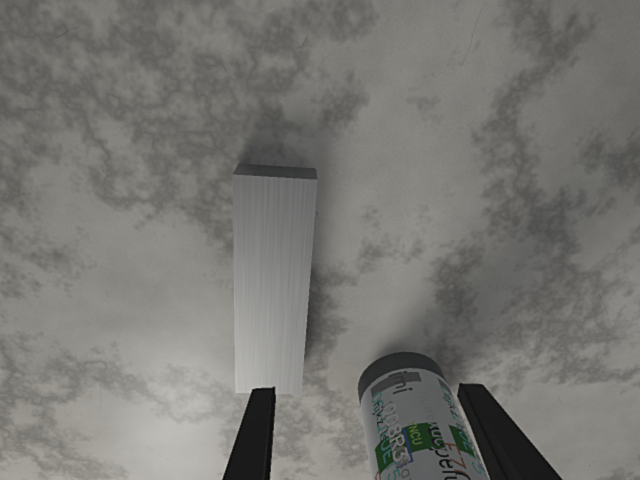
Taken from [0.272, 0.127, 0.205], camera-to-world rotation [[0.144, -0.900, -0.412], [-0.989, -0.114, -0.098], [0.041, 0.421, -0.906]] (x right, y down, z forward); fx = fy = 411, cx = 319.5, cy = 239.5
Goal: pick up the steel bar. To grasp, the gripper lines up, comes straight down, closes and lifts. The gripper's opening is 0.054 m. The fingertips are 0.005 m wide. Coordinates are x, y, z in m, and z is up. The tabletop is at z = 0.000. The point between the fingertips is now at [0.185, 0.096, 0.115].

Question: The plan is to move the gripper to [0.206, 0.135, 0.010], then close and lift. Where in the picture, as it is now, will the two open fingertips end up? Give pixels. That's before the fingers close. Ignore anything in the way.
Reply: [212, 191] and [322, 191]

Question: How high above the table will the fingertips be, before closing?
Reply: 0.010 m

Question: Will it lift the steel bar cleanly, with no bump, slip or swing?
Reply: No.

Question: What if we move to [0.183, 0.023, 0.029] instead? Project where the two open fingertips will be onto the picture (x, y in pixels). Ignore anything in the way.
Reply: [431, 277] and [537, 276]

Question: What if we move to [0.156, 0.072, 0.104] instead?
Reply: [337, 437] and [489, 433]

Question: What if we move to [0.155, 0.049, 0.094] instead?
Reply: [393, 419] and [532, 415]

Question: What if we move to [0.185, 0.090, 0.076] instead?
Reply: [295, 316] and [436, 314]

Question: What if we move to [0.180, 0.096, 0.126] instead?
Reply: [271, 437] and [468, 432]

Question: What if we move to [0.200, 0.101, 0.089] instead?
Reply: [268, 297] and [429, 295]

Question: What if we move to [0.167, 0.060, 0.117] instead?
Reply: [383, 450] and [551, 445]
